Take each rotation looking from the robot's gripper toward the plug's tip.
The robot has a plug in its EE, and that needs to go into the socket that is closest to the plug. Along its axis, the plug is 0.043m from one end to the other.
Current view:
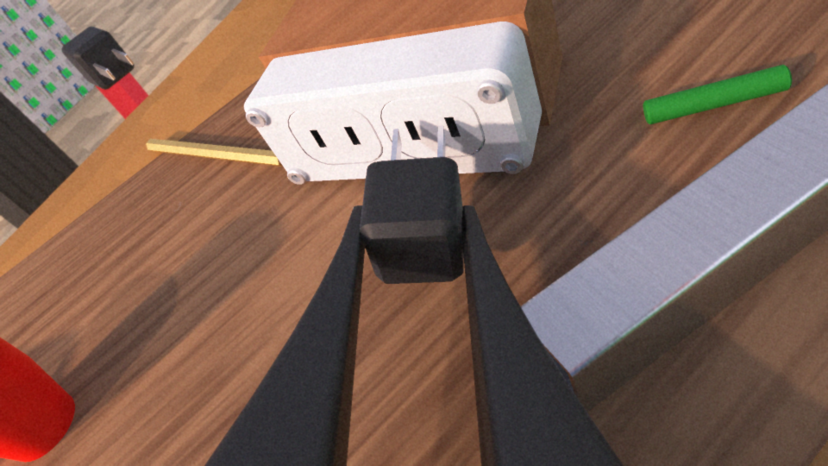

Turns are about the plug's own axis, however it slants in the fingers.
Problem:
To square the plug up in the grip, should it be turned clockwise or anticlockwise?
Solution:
clockwise
